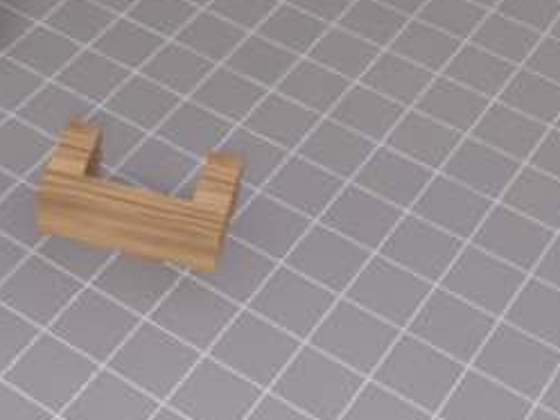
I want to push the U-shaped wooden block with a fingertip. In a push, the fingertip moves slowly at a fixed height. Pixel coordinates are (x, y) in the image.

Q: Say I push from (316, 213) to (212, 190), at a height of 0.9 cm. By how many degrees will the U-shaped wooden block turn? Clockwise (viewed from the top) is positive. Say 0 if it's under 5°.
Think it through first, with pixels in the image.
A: In the image, it goes mostly left.
The center of mass is at (137, 203). Projected to the push's height, it's at (136, 211).
The push's line passes above the center of mass.
Pushing left, above the center of mass, turns it counterclockwise.
Answer: -13
